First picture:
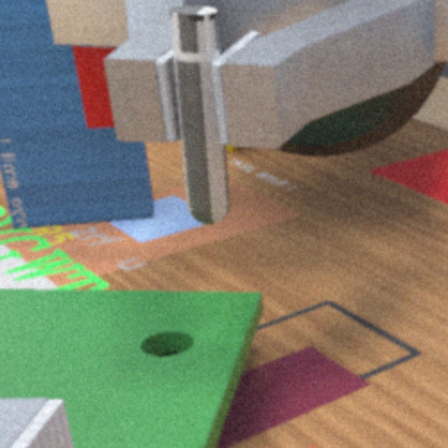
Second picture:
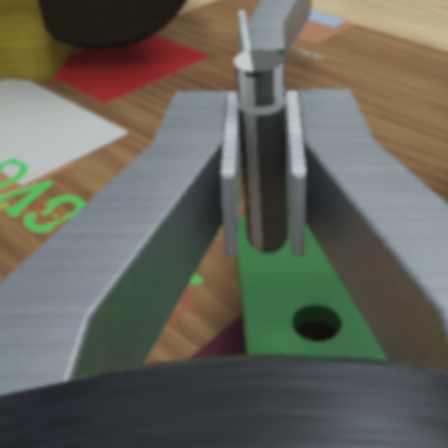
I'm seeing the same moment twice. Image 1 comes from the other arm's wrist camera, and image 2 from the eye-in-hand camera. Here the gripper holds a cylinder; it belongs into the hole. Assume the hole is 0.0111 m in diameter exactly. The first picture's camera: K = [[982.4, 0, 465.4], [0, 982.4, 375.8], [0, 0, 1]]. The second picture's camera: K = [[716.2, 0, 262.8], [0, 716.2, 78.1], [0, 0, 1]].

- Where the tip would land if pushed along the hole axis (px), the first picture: [223, 333]
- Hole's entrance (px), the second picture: [316, 322]
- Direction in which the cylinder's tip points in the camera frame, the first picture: [-0.05, 0.87, 0.50]
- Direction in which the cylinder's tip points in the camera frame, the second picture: [0.04, 0.88, 0.47]
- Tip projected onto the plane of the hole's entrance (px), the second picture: [269, 343]
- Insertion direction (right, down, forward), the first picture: [-0.02, 0.86, 0.52]
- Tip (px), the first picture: [210, 223]
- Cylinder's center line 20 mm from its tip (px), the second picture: [264, 165]
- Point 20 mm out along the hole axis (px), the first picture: [154, 258]

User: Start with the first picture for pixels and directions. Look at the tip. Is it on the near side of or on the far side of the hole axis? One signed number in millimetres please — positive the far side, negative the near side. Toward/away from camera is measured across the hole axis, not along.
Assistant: 1.5

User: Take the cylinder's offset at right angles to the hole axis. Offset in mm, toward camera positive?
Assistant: -1.5 mm
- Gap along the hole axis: 26.1 mm
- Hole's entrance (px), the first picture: [167, 343]

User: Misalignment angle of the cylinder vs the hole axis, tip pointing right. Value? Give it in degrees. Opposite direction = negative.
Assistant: -2

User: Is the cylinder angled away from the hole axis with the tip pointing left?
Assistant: Yes
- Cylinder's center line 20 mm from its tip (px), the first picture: [202, 127]
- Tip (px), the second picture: [268, 248]
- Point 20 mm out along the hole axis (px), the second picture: [318, 251]

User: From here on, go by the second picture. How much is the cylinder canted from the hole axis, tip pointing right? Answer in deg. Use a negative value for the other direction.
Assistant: 2

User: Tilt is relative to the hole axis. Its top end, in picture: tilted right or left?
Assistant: left
